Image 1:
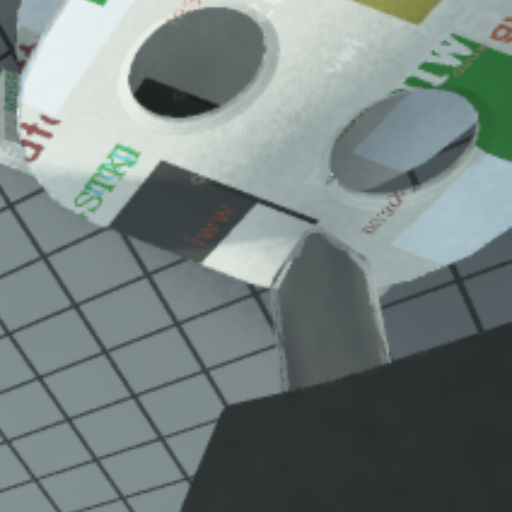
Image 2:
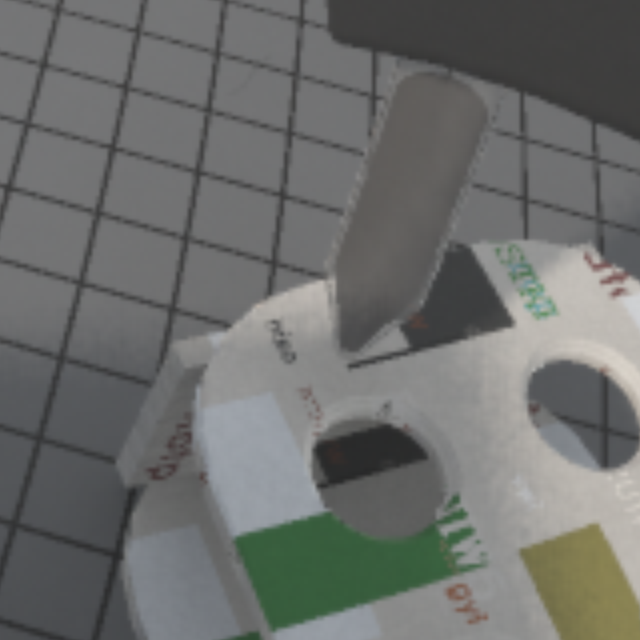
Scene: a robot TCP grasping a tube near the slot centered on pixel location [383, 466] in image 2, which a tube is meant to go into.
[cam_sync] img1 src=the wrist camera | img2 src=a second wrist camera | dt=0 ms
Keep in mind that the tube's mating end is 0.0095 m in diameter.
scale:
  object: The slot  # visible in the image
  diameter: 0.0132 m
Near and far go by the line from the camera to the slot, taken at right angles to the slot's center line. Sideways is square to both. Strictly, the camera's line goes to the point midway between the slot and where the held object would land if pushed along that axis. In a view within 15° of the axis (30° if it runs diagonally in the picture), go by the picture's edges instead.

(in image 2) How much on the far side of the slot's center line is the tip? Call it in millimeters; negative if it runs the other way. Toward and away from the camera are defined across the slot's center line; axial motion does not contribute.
7.9
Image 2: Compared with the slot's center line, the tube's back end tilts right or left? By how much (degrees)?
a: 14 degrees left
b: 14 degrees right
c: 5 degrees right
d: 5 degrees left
d
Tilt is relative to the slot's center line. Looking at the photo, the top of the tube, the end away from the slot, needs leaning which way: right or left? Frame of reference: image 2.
right
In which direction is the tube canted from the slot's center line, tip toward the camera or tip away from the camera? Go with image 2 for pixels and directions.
Toward
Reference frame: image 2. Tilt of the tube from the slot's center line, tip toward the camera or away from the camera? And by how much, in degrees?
Toward, 4 degrees
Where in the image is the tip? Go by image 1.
(314, 235)
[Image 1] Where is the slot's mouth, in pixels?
(404, 150)
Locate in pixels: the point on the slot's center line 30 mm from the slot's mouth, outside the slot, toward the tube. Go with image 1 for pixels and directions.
(479, 307)
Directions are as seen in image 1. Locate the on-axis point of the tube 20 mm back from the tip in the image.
(330, 350)
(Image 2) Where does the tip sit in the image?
(347, 350)
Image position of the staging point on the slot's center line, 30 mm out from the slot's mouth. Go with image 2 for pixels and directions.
(526, 236)
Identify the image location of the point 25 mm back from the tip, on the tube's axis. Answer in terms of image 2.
(431, 132)
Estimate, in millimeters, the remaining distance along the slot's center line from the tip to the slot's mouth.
1.3 mm
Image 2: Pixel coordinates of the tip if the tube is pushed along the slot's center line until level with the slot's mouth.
(342, 359)
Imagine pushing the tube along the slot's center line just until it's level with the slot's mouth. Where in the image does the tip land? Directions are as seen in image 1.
(312, 229)
